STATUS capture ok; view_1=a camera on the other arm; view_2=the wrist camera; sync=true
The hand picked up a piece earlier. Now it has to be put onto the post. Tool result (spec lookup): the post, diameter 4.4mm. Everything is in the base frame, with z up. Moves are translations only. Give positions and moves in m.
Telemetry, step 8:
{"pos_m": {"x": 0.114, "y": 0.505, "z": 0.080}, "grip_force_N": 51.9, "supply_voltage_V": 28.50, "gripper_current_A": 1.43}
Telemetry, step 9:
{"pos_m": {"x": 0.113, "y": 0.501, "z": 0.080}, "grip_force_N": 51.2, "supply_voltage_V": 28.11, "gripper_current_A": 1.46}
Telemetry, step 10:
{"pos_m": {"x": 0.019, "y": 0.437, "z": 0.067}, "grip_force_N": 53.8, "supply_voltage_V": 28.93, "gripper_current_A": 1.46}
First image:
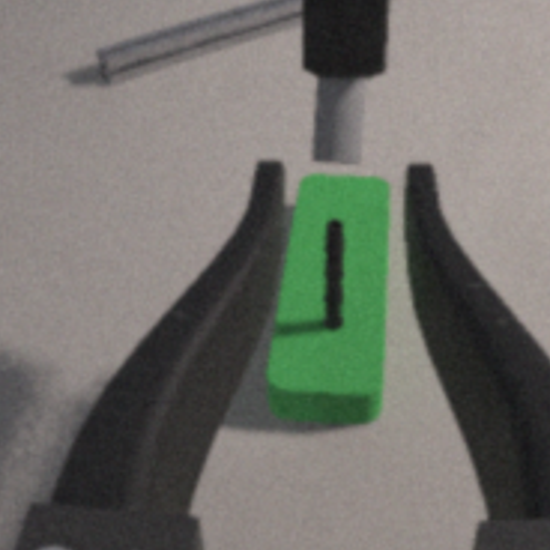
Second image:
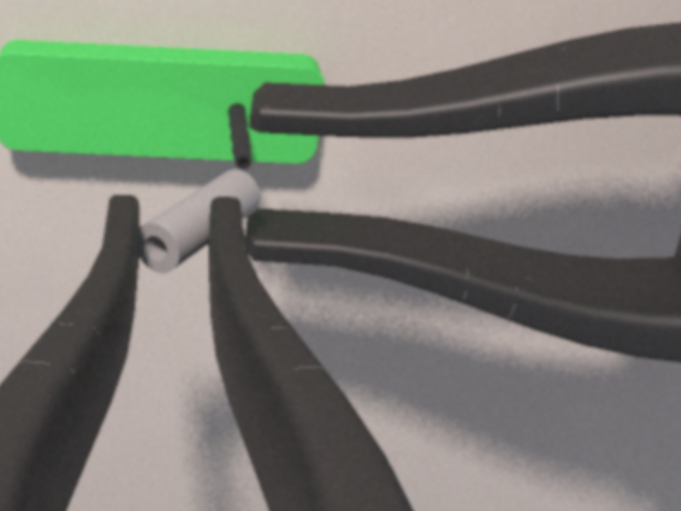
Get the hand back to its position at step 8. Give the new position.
{"x": 0.114, "y": 0.505, "z": 0.080}
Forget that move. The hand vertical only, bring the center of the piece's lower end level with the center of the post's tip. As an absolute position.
{"x": 0.019, "y": 0.437, "z": 0.054}
